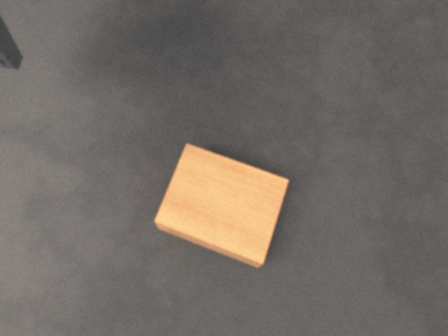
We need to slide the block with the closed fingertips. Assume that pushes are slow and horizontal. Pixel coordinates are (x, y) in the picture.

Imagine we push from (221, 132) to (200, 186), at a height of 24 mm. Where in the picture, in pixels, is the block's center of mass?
(221, 205)

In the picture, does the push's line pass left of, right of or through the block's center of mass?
Left of it

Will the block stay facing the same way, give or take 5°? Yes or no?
No
